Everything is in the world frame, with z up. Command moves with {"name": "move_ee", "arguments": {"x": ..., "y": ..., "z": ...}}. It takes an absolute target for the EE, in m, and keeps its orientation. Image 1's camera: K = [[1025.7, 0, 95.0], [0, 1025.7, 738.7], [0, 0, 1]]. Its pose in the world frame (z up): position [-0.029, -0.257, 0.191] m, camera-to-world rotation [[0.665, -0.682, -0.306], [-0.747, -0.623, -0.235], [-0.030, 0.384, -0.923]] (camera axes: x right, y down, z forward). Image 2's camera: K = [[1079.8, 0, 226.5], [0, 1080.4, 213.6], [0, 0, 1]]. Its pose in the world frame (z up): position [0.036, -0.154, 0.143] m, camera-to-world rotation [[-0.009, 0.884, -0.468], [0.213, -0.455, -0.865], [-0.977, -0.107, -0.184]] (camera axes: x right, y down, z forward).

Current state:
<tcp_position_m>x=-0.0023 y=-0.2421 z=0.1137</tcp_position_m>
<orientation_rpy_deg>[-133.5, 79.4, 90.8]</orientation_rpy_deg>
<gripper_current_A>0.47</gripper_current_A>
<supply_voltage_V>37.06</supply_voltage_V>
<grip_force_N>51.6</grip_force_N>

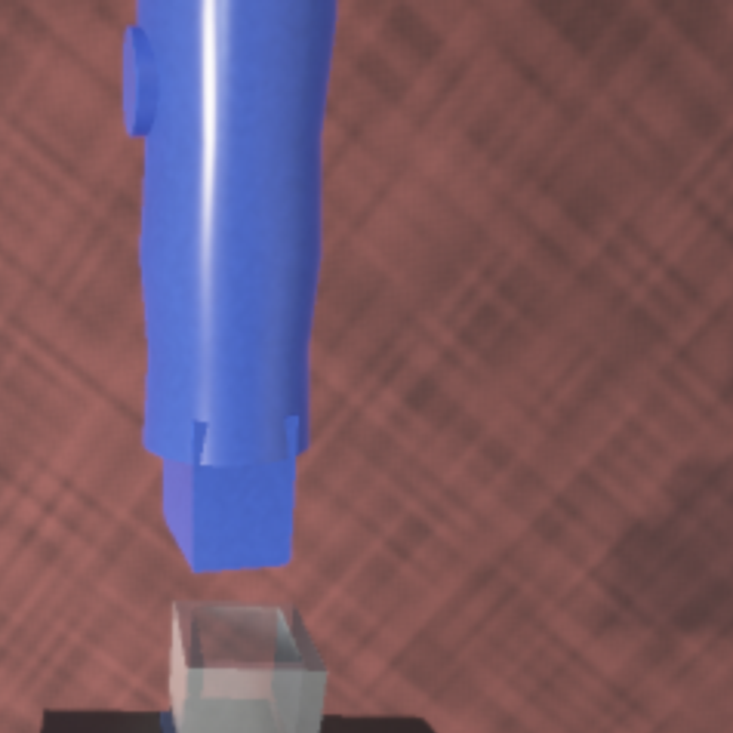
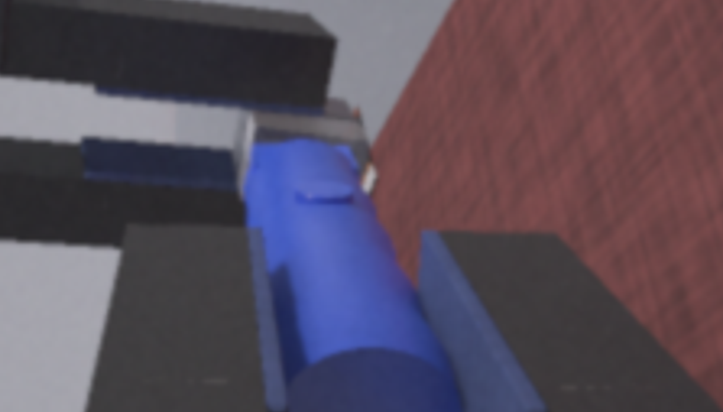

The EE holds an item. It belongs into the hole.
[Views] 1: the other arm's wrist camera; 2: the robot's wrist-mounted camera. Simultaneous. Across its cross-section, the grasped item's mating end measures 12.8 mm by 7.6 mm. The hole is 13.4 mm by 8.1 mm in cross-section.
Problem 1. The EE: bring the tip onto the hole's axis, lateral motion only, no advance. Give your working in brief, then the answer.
Now at x=-0.0023 y=-0.2421 z=0.1137
Move by x=0.0019 y=-0.0020 z=-0.0028
x: -0.0023 + 0.0019 = -0.0004
y: -0.2421 - 0.0020 = -0.2441
z: 0.1137 - 0.0028 = 0.1109
Answer: {"name": "move_ee", "arguments": {"x": -0.0004, "y": -0.2441, "z": 0.1109}}
